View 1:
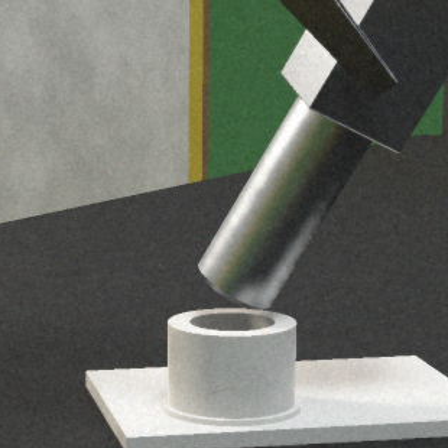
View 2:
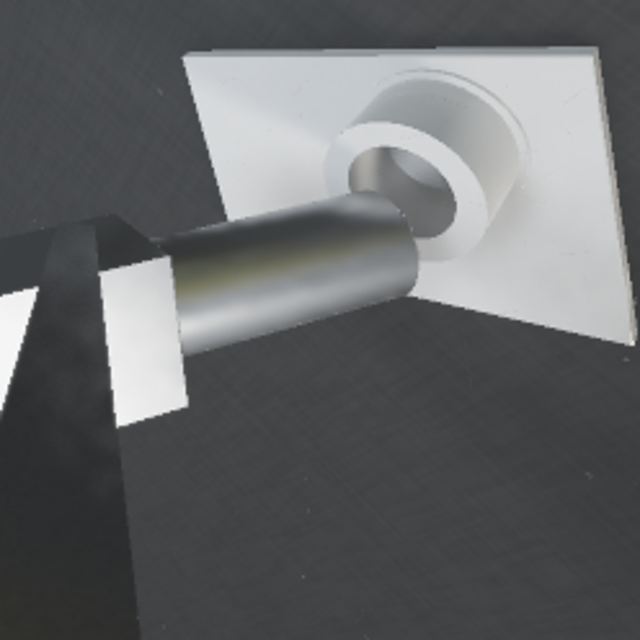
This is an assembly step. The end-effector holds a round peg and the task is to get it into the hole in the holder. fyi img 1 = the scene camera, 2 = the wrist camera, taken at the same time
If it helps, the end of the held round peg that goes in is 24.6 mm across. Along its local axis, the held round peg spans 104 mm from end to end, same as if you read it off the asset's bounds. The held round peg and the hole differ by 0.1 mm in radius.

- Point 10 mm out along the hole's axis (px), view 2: (382, 215)
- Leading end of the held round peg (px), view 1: (231, 289)
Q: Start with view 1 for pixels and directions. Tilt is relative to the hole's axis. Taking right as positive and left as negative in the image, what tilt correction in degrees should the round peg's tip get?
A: 29.3°
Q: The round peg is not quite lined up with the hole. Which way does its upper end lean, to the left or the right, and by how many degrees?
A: To the right, 29.3°
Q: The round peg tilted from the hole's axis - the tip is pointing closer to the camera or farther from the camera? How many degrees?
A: 6.6° farther
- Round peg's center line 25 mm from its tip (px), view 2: (293, 264)
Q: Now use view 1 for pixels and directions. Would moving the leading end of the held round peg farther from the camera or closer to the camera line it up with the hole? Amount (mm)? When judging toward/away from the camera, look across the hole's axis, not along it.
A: 8.7 mm closer
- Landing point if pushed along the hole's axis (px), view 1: (231, 315)
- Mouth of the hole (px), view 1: (232, 321)
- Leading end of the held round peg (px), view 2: (386, 240)
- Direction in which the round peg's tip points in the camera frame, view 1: [-0.47, 0.81, 0.36]
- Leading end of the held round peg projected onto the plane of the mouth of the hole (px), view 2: (399, 223)
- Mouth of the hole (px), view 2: (399, 193)
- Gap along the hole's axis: 7.7 mm
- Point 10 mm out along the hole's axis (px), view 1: (232, 288)
